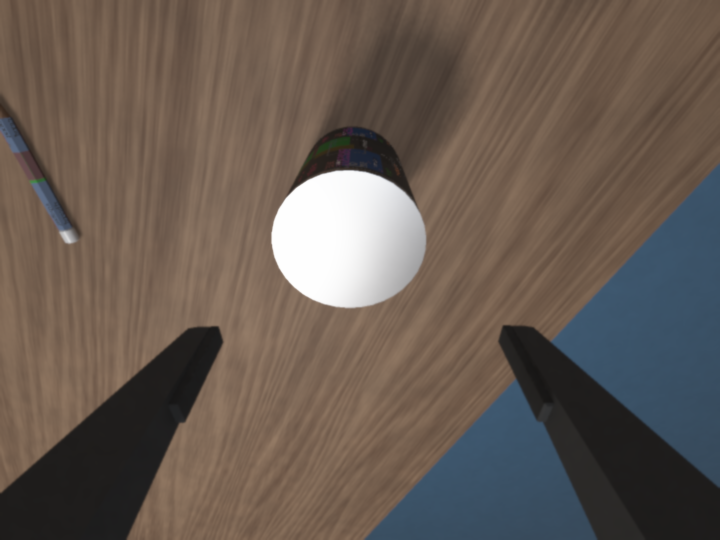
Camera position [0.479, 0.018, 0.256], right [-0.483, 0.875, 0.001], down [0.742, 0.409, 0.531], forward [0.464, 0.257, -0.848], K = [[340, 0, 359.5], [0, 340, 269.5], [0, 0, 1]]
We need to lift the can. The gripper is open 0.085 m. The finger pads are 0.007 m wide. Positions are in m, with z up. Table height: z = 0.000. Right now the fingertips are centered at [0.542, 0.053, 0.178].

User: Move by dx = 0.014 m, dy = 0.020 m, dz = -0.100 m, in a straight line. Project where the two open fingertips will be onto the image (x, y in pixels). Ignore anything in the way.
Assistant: [306, 244] and [450, 243]

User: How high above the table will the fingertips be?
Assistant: 0.077 m

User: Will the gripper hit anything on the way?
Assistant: Yes

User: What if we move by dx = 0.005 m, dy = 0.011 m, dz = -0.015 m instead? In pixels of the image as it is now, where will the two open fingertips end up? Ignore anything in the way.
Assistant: [260, 325] and [498, 325]

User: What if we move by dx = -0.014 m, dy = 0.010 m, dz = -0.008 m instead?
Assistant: [273, 297] and [543, 296]

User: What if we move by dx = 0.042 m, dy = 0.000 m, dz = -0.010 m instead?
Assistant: [198, 388] and [417, 387]

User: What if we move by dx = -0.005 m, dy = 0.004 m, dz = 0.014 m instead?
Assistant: [223, 361] and [541, 360]

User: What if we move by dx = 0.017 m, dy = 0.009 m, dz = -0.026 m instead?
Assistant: [253, 325] and [466, 325]

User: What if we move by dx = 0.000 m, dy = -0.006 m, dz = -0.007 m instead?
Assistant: [209, 311] and [476, 310]

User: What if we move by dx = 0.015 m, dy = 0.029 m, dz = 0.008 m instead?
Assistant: [285, 411] and [543, 410]
